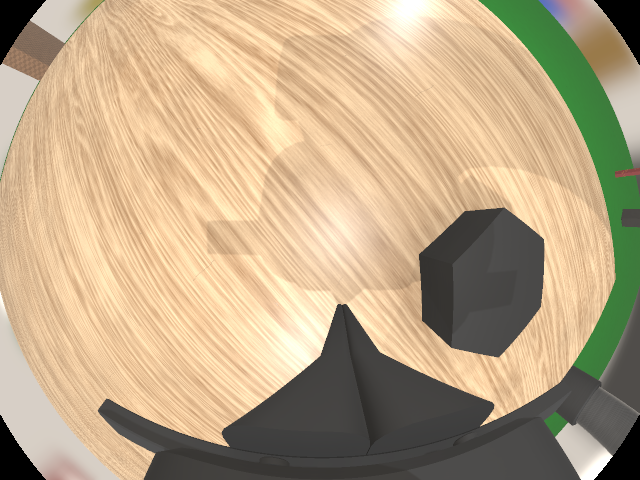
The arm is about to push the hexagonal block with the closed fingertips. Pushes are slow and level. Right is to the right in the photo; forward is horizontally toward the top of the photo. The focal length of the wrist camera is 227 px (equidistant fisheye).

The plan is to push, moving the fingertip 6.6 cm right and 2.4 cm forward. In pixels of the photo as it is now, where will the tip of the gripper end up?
(472, 252)

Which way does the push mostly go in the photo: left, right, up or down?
right

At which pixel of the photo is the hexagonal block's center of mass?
(486, 282)

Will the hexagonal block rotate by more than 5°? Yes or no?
Yes
